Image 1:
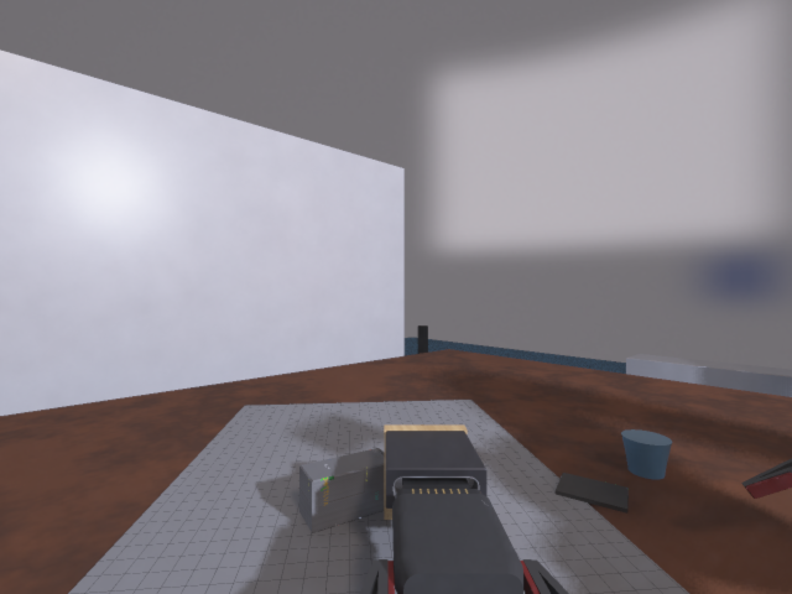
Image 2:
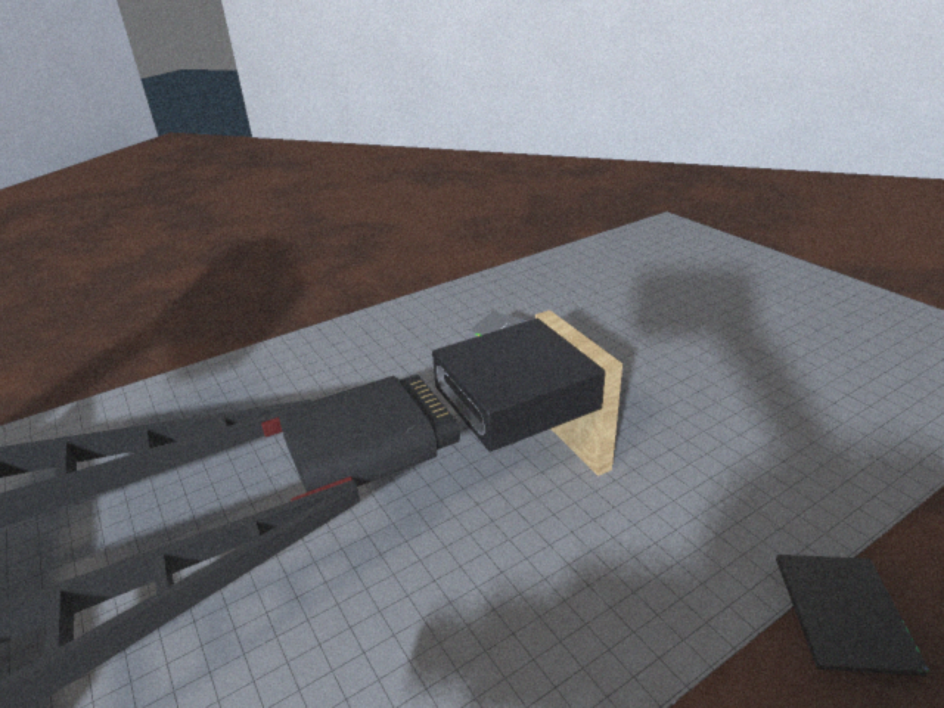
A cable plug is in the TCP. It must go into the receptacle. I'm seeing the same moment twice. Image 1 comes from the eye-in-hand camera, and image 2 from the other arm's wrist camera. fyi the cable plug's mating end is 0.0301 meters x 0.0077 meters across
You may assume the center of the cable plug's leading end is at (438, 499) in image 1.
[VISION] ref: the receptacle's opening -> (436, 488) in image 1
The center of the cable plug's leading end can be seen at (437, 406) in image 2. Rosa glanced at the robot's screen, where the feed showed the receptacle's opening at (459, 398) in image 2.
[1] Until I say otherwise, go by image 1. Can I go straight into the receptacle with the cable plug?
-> Yes. It's lined up and straight, so push it straight in.

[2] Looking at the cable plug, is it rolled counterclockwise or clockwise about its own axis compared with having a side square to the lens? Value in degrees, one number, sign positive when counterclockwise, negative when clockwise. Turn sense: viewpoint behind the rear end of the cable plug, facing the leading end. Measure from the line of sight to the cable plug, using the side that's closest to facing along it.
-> -14.3
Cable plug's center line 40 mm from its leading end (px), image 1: (461, 588)
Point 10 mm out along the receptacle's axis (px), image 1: (440, 504)
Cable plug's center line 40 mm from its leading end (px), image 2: (302, 452)
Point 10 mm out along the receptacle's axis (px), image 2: (428, 409)
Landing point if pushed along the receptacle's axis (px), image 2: (459, 398)
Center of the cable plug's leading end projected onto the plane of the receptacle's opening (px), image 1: (436, 489)

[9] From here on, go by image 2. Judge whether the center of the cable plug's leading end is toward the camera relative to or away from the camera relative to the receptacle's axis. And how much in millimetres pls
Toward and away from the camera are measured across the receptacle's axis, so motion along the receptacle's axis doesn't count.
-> 0.0 mm
